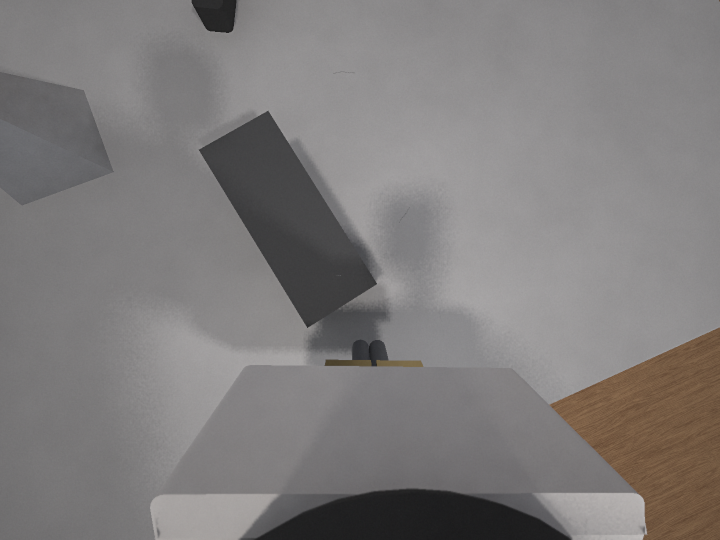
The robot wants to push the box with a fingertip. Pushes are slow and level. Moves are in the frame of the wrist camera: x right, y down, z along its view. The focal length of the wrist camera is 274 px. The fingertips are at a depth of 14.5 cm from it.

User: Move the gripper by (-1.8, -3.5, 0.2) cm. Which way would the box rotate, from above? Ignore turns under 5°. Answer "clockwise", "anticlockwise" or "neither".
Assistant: neither
